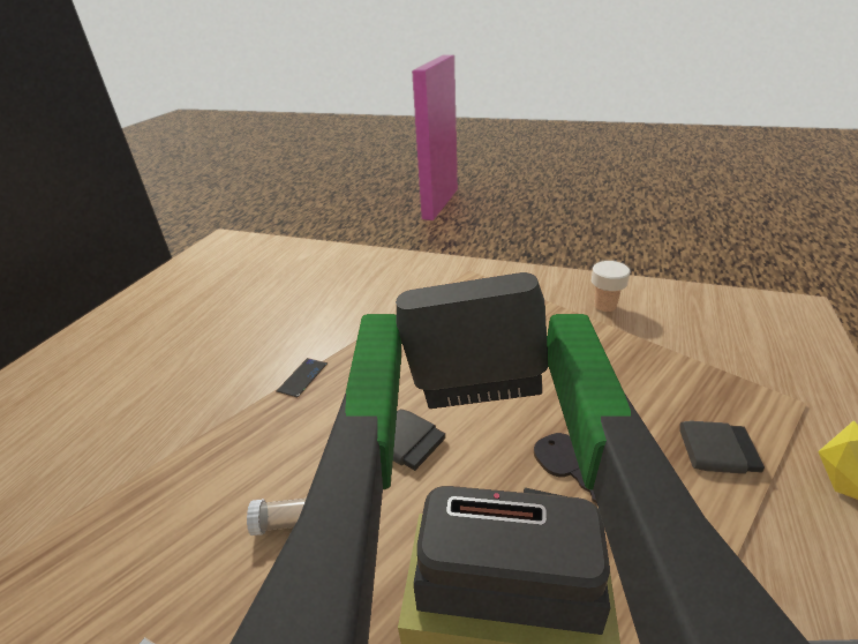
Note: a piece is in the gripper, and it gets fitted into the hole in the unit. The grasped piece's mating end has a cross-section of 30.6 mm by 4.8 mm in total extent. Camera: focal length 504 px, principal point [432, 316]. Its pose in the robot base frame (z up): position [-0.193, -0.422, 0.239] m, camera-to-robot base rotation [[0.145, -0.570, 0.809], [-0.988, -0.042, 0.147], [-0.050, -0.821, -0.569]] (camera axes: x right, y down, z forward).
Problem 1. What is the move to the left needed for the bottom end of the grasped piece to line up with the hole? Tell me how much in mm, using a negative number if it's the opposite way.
-4
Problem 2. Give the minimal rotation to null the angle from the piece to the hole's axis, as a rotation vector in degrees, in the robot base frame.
[7, 5, 0]
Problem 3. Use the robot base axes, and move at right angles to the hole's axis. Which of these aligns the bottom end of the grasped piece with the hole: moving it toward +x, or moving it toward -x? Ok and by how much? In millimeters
+x, 5 mm
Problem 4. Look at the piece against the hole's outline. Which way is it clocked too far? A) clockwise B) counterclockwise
B
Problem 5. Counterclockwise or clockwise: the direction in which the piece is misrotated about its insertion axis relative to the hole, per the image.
counterclockwise
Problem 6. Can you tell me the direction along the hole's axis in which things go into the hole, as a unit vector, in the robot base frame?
[0.00, 0.00, -1.00]
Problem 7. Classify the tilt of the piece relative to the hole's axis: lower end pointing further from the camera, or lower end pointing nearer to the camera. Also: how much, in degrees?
Further, 5°
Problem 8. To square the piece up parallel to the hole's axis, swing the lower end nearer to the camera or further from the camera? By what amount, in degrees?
Nearer, 5°
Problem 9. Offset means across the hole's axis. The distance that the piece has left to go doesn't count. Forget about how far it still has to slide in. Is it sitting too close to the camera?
Yes
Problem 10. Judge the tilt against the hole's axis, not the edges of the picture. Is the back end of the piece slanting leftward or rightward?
It slants leftward.
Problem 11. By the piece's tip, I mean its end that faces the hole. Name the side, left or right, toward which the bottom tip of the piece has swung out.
right
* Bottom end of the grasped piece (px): [484, 395]
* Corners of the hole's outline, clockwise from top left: [451, 499], [542, 507], [542, 521], [449, 512]
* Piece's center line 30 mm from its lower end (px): [468, 309]
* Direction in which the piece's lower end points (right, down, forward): [0.18, 0.76, 0.62]
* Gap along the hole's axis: 58 mm
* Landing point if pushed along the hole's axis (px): [482, 522]
